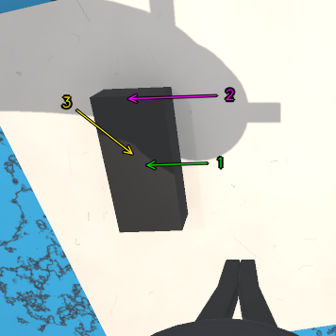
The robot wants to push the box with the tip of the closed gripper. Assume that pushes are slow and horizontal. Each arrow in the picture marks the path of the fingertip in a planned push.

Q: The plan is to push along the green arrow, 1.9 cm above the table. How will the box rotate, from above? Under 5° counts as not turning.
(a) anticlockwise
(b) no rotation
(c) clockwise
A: b
